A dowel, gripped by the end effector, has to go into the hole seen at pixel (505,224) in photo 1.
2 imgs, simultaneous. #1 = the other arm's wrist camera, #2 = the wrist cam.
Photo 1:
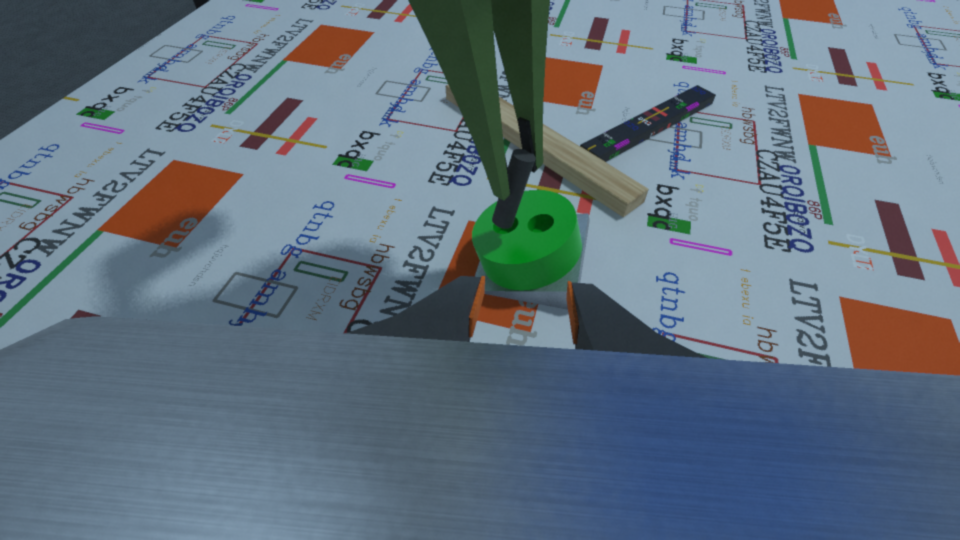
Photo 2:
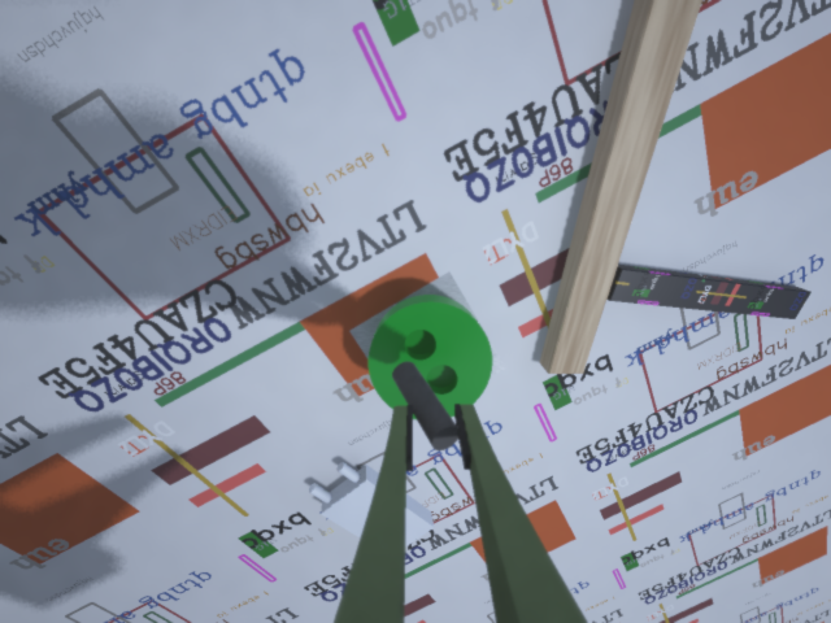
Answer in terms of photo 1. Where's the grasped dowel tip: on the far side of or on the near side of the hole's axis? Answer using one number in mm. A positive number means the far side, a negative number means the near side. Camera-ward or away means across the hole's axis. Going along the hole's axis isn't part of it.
-11
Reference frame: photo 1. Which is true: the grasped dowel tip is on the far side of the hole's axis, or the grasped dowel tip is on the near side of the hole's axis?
near side
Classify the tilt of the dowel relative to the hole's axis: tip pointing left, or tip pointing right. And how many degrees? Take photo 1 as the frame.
30° left
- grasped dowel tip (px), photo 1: (502, 221)
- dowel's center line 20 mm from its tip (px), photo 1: (512, 188)
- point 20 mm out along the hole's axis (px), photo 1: (495, 196)
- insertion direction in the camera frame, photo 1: [0.27, 0.65, 0.71]
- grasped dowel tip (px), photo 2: (404, 372)
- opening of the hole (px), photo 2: (420, 344)
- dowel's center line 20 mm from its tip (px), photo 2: (423, 403)
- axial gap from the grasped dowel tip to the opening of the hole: 12 mm
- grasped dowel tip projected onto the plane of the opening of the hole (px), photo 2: (404, 362)
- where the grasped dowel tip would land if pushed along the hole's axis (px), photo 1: (507, 238)
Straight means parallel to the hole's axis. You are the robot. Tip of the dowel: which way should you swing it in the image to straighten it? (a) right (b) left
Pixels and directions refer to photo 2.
a
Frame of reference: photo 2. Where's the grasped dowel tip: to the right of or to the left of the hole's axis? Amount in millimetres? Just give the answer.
7 mm left
